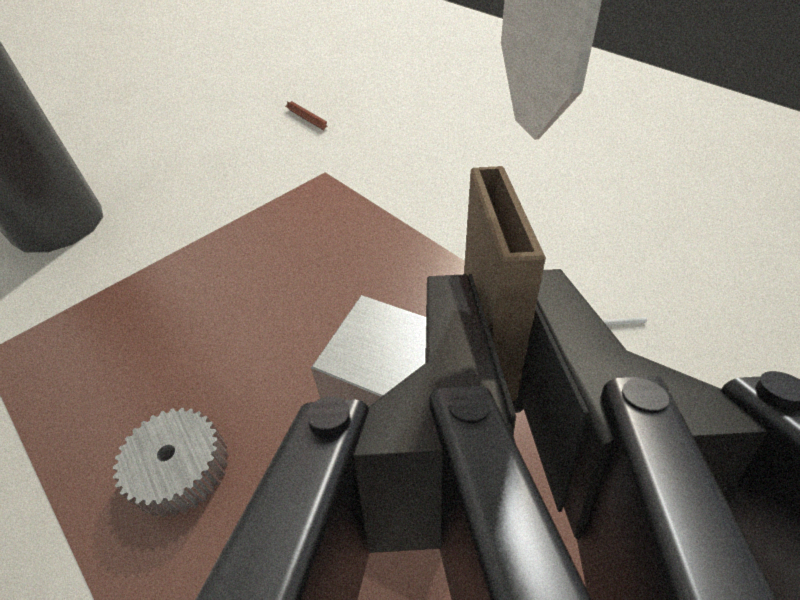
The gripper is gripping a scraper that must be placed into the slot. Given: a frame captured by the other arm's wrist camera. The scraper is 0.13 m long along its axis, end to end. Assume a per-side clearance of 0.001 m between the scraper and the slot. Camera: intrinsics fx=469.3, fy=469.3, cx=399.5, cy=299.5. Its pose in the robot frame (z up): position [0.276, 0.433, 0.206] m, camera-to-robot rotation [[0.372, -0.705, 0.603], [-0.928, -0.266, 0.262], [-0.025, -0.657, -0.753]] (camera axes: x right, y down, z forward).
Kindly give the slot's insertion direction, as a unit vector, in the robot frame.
[-0.11, -0.06, -0.99]
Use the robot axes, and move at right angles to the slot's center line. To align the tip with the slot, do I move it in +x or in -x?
-x
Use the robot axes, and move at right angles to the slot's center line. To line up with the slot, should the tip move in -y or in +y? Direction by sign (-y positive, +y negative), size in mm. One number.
-1.7
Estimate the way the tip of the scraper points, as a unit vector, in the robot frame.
[-0.11, -0.06, -0.99]
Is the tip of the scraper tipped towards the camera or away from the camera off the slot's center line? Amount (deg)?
0 degrees
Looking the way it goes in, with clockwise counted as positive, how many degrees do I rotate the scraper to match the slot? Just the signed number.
+8
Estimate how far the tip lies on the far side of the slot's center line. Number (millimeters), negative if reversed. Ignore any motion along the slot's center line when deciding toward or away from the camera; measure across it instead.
+0.6
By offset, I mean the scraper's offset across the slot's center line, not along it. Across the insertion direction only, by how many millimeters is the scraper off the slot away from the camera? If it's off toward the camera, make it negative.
+0.6 mm
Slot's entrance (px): (503,205)
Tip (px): (526,129)
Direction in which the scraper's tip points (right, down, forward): [0.04, 0.75, 0.66]
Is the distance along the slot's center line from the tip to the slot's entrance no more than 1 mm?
No
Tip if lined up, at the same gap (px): (512,130)
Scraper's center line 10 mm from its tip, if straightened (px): (538,45)
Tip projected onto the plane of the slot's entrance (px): (515,204)
